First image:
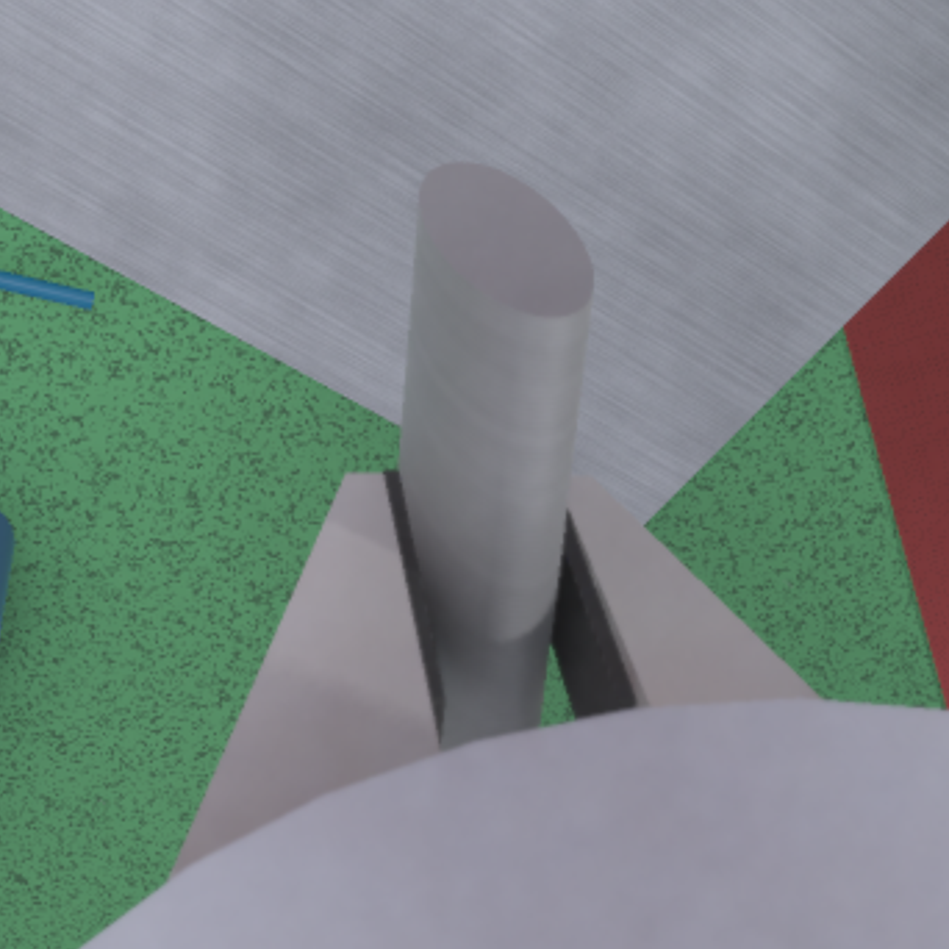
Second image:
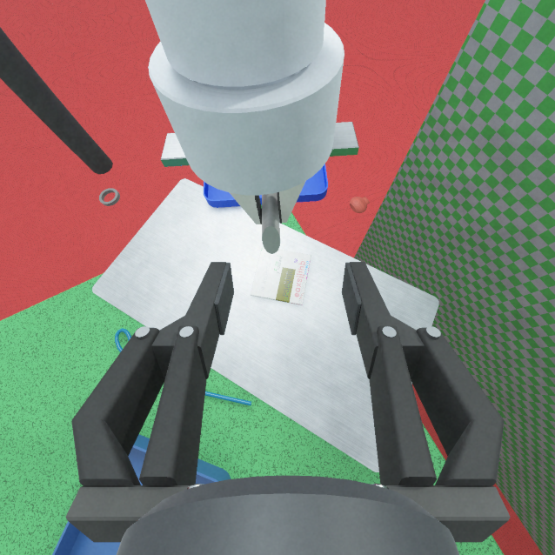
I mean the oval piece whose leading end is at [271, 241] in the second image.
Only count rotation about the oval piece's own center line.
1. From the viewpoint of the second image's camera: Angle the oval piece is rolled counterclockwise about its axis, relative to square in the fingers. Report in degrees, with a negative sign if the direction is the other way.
-2
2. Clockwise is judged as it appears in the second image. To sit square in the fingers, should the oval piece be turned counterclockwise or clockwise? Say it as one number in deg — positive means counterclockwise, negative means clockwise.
2
